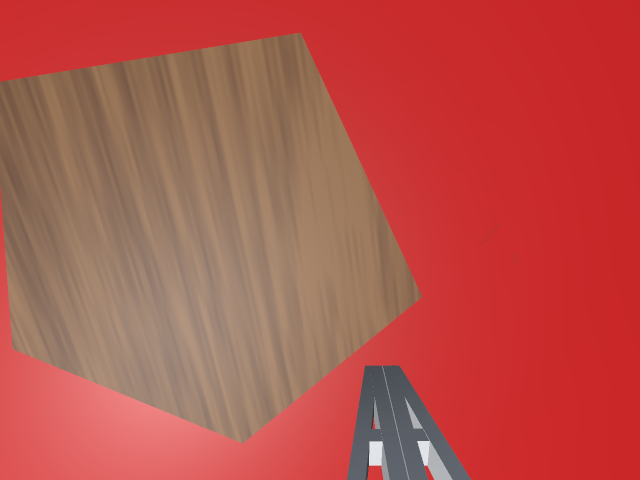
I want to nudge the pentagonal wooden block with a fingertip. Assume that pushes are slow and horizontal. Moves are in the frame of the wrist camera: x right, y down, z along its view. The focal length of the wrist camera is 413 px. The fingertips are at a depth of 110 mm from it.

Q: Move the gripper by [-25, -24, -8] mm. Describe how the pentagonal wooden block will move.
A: It slides along with almost no turn.

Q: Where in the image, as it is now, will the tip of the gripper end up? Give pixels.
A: [286, 285]
